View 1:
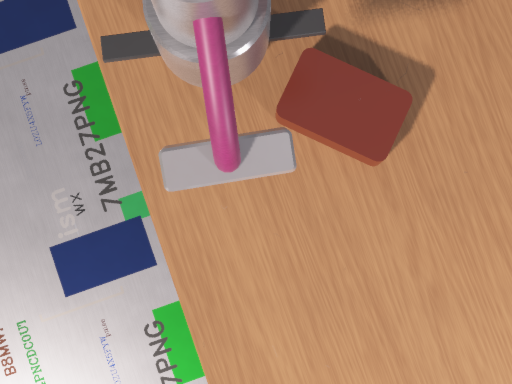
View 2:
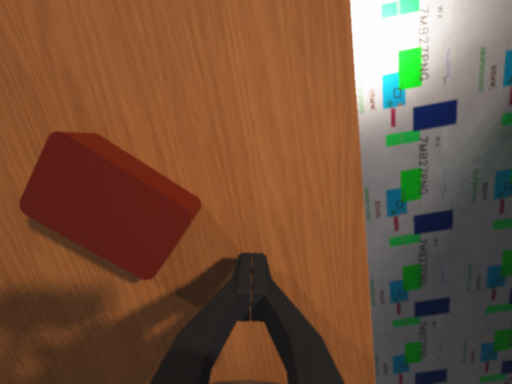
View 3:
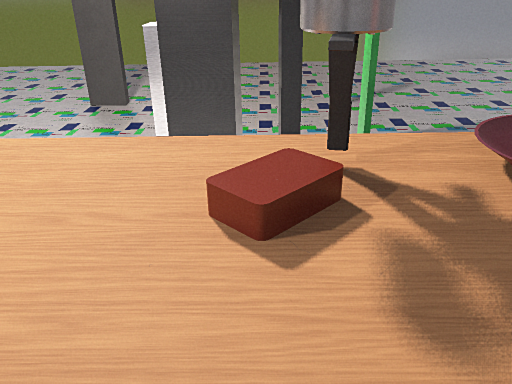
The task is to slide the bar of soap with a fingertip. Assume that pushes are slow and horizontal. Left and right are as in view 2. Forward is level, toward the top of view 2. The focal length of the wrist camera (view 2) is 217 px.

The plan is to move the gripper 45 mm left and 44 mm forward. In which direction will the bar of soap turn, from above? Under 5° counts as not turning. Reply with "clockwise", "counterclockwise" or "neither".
counterclockwise

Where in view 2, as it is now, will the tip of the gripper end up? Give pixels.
(177, 199)

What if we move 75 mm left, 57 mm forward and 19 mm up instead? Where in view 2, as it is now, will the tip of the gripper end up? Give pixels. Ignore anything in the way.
(101, 184)

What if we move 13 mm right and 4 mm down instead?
(271, 261)
